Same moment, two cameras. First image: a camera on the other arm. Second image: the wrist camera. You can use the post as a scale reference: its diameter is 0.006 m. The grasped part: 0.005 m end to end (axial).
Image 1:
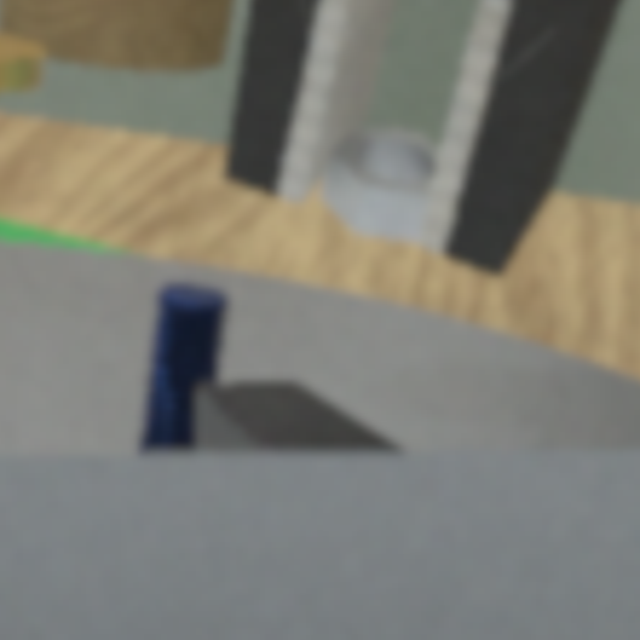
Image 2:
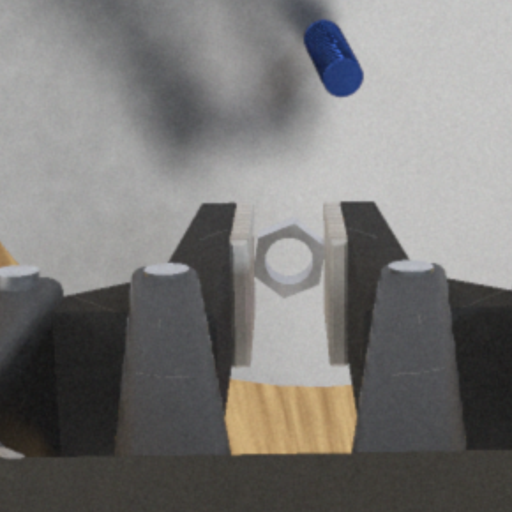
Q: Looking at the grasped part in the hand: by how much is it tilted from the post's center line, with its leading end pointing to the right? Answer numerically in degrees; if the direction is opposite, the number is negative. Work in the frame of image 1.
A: -4
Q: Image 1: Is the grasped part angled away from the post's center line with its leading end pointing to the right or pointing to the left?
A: left
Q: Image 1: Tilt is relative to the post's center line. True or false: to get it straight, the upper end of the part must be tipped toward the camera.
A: False
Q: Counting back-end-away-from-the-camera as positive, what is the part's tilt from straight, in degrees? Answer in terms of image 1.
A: -21 degrees
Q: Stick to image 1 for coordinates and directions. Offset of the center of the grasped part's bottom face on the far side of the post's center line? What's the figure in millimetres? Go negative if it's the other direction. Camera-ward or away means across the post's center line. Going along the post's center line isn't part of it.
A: 22.3
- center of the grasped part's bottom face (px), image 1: [382, 207]
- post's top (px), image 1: [193, 292]
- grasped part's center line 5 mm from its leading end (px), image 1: [394, 160]
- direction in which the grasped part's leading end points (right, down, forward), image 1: [-0.07, 0.81, 0.58]
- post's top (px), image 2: [343, 79]
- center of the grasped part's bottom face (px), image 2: [288, 252]
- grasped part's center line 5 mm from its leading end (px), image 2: [289, 261]
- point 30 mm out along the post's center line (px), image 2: [397, 185]
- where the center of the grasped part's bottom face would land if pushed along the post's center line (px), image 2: [284, 238]
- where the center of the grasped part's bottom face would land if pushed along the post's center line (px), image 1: [376, 252]
